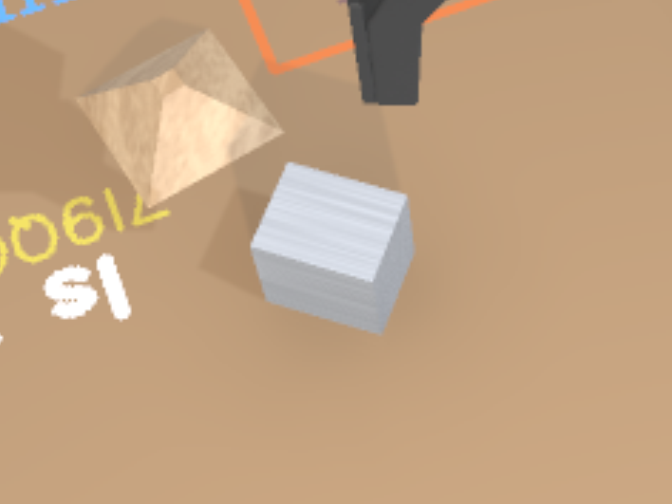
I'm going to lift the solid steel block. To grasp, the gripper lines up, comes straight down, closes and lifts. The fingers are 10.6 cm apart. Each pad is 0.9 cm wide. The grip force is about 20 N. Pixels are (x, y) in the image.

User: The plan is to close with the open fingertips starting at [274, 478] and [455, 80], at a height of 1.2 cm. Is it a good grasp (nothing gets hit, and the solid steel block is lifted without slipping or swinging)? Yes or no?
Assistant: Yes
